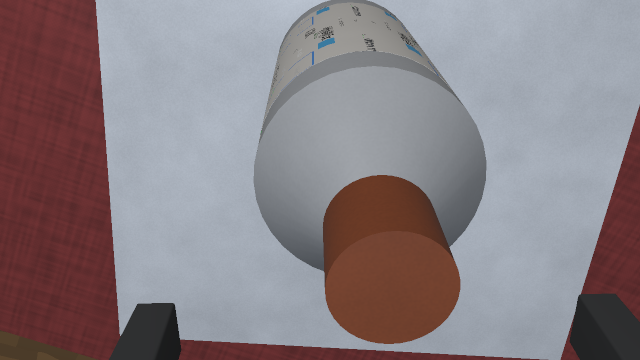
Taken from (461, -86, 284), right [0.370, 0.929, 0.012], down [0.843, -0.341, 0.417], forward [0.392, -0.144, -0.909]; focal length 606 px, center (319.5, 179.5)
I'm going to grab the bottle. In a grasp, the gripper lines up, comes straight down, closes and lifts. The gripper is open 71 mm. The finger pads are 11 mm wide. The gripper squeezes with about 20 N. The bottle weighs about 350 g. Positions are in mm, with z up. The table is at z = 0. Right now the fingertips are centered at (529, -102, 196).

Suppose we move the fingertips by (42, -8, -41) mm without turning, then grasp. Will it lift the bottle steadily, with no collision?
No.
